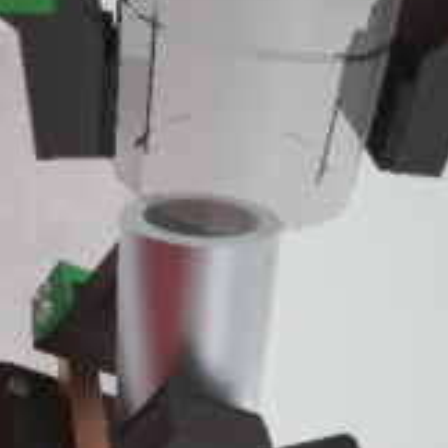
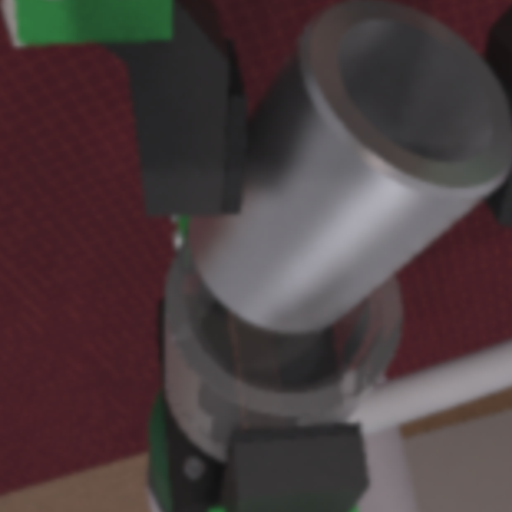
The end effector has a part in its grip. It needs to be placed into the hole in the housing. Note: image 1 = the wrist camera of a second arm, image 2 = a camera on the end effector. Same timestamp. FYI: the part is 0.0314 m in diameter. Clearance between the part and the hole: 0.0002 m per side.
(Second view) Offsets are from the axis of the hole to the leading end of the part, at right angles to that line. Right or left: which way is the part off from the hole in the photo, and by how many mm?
Left, 3.8 mm

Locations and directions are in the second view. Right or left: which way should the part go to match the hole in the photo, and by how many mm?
Right, 3.8 mm

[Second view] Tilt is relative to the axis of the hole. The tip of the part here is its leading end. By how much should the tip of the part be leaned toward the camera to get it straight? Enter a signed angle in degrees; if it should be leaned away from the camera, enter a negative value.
-5°

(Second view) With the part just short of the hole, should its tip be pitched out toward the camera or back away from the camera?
Back away from the camera

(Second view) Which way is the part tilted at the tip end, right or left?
Left

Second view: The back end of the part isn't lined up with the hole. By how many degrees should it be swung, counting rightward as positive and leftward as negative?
-15°

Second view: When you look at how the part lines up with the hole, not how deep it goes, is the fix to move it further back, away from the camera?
No

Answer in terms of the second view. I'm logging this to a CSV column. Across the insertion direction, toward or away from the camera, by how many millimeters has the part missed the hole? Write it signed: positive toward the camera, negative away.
-2.6
